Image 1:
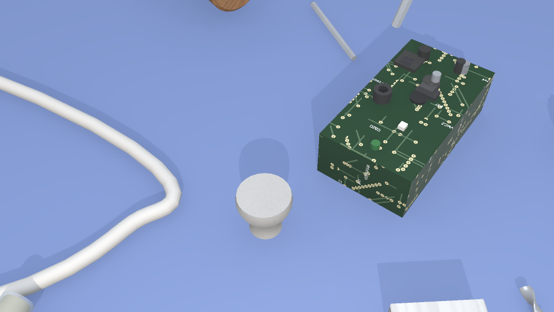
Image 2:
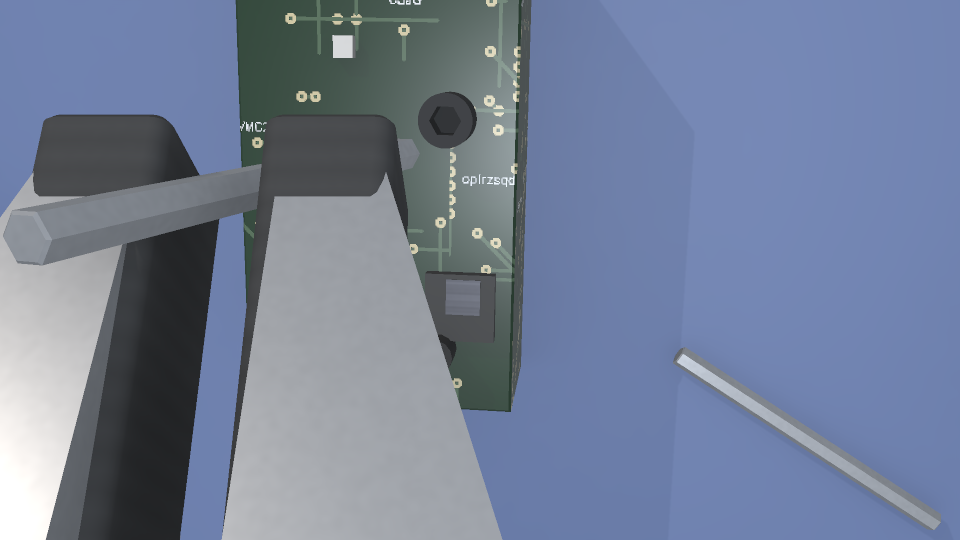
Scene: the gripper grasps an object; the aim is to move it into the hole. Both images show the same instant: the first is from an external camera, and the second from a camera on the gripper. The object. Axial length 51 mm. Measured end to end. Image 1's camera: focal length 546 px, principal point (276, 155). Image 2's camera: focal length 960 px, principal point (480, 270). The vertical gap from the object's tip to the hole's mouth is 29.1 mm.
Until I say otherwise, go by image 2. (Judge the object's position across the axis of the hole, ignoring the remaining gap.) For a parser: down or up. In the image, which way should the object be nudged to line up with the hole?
up

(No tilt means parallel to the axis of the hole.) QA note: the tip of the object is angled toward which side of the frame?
Right
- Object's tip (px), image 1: (395, 25)
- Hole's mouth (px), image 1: (383, 89)
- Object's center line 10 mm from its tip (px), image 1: (405, 3)
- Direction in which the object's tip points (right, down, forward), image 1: [-0.17, 0.54, 0.82]
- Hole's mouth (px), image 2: (445, 120)
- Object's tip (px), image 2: (405, 153)
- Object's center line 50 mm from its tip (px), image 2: (37, 235)
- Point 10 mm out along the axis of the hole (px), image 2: (433, 125)
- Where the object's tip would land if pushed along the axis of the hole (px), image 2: (445, 132)
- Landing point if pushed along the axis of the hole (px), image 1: (384, 86)
